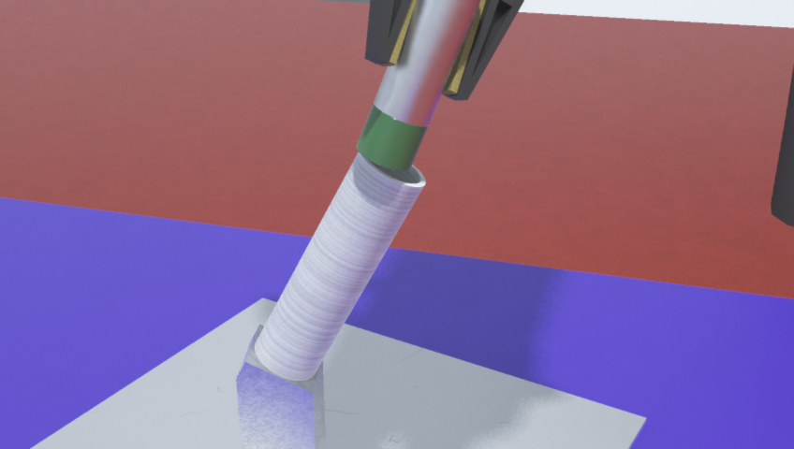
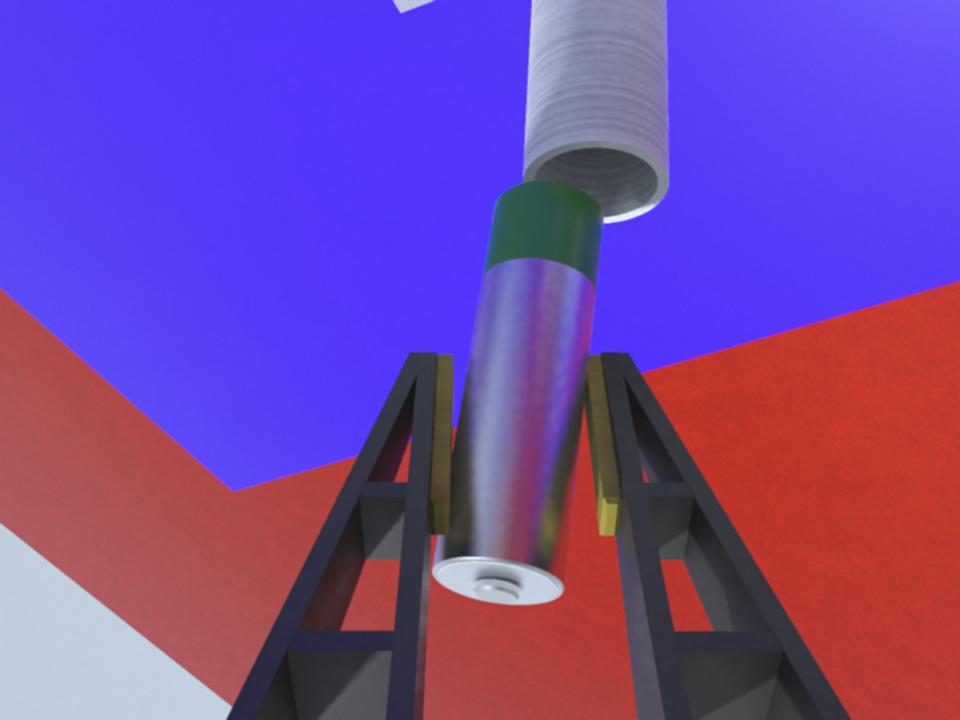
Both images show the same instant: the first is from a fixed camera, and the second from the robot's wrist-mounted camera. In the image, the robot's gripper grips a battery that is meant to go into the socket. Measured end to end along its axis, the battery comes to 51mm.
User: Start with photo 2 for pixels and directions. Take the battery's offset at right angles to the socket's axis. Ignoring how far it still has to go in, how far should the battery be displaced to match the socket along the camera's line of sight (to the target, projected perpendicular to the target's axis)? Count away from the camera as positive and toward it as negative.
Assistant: -3.2 mm
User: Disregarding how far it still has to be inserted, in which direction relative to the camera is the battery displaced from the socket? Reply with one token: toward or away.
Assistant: away
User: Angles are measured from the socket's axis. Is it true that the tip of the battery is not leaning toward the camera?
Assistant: Yes
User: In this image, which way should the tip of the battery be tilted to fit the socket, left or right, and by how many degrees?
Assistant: Left, 4 degrees
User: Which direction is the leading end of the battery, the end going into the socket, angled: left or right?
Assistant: right
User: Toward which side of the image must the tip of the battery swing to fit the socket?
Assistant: Left
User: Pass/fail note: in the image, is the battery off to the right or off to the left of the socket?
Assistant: Off to the left
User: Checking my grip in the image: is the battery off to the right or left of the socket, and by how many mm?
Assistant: Left, 5.8 mm
